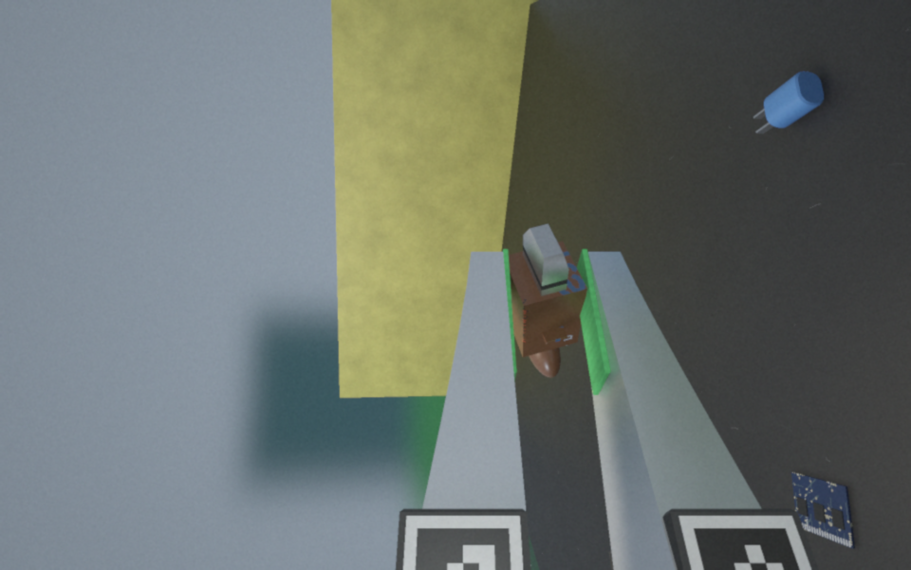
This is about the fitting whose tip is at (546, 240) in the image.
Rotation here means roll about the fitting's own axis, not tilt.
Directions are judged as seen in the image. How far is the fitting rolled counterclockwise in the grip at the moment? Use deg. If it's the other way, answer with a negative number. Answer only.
15

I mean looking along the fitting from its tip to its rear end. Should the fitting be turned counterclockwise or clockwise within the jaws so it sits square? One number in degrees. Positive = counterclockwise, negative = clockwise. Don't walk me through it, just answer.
-15

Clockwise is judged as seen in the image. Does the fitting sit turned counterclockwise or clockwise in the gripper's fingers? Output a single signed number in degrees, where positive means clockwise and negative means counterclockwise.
-15
